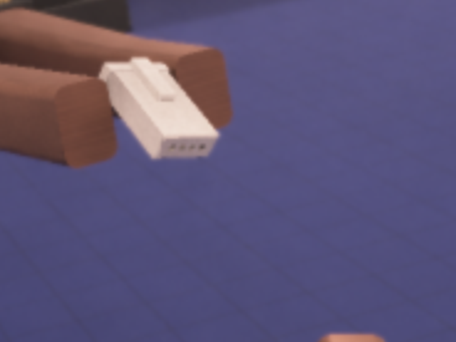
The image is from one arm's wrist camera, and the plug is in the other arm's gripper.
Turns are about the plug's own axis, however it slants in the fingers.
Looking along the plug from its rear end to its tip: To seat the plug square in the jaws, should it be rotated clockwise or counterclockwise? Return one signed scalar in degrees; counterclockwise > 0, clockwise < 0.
-17

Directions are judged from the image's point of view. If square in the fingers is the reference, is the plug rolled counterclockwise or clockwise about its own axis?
clockwise
